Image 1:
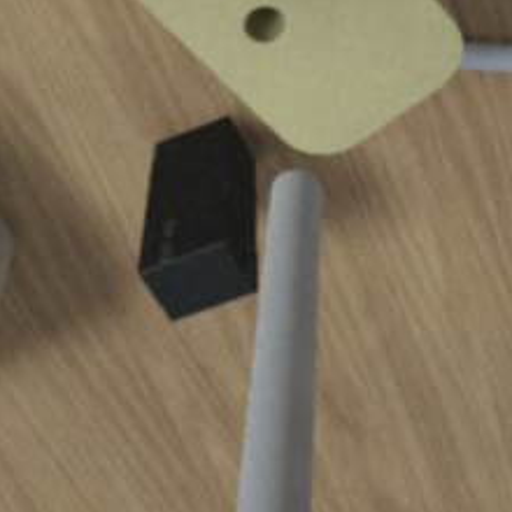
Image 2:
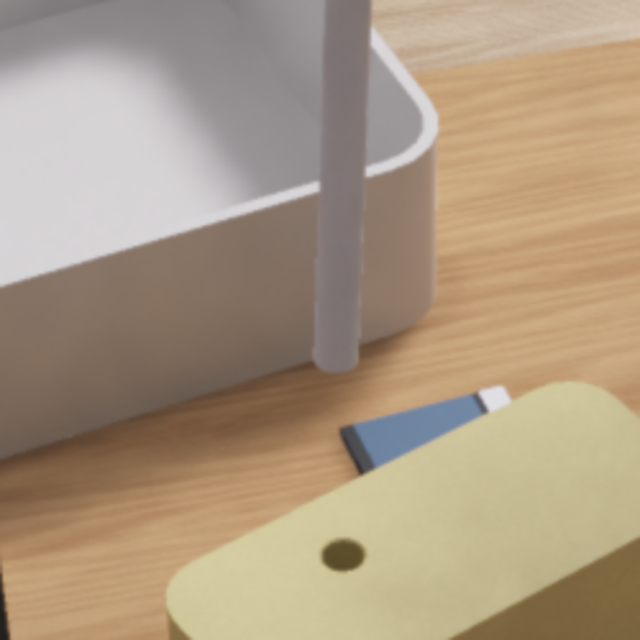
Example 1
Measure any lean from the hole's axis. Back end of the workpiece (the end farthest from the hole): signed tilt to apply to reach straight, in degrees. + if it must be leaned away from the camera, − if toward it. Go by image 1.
2°
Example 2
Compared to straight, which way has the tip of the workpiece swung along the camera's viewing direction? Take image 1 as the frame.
Away from the camera
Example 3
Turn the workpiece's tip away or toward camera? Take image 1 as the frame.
toward
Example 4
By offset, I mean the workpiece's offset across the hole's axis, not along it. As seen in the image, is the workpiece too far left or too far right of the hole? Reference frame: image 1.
Too far right
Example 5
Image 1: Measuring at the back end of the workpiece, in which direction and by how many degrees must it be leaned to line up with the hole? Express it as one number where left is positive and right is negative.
-5°
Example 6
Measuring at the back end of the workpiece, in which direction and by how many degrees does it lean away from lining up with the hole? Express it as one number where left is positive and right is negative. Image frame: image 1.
+5°
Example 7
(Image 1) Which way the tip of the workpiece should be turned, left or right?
It should be turned to the left.
